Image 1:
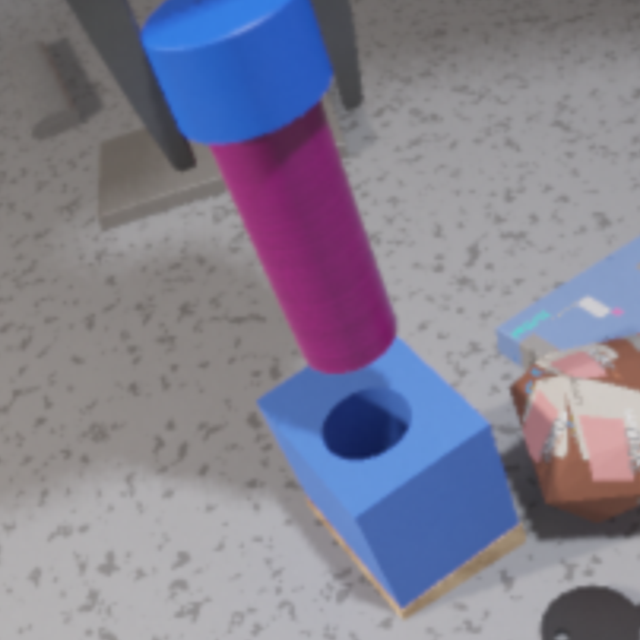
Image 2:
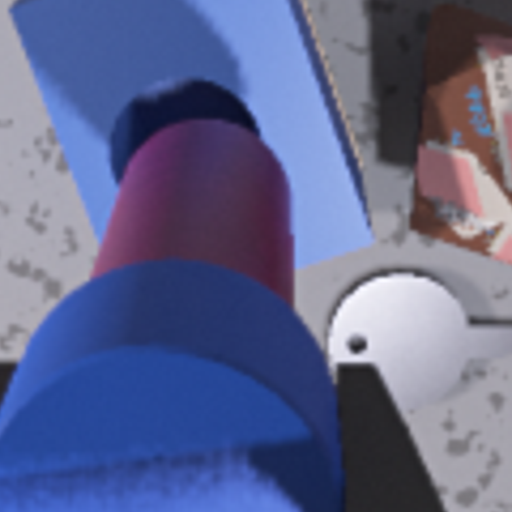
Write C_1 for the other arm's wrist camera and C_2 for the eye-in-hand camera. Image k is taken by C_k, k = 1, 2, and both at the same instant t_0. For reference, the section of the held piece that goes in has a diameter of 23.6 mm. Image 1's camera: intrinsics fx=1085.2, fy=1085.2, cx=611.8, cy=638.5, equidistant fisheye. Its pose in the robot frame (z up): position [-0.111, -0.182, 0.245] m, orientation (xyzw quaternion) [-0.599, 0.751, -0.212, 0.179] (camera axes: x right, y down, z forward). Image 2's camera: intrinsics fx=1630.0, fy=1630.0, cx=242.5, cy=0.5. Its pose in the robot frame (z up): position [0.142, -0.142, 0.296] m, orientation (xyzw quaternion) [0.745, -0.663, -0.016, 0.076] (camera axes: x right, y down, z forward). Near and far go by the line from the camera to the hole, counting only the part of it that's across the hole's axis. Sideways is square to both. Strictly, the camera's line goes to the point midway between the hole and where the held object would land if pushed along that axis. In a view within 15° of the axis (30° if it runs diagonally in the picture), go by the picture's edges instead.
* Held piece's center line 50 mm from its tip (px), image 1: (286, 177)
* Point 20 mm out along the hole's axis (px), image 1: (343, 370)
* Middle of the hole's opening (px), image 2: (186, 153)
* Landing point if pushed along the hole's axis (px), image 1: (381, 415)
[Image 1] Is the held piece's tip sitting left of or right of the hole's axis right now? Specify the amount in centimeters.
Right, 0.4 cm
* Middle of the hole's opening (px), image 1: (366, 423)
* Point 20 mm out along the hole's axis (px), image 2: (178, 190)
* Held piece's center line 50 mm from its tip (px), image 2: (186, 333)
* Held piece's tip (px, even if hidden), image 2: (206, 198)
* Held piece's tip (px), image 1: (351, 342)
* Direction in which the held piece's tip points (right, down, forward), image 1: [0.10, 0.47, 0.88]
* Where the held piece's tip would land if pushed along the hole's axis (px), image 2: (214, 148)
